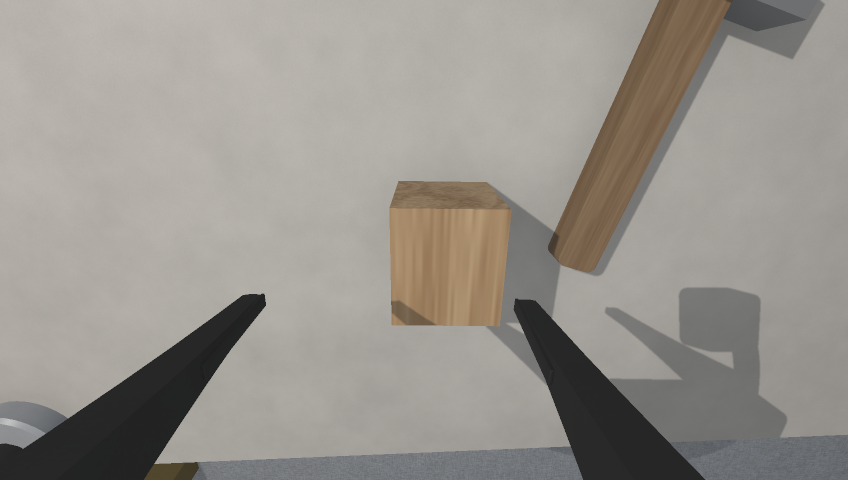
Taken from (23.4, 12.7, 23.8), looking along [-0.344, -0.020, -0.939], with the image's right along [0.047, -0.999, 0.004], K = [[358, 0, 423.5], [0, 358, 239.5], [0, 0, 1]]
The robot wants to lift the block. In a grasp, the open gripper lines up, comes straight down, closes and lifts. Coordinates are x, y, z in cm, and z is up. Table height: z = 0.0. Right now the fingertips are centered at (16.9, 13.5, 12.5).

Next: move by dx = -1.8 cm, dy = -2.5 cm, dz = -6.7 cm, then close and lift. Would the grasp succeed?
Yes

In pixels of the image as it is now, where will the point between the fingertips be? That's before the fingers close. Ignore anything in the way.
(445, 270)

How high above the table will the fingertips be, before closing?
5.9 cm

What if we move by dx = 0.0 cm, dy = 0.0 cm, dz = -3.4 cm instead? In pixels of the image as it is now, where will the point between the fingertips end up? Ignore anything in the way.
(396, 263)

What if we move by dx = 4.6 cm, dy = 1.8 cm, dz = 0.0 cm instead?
(334, 170)
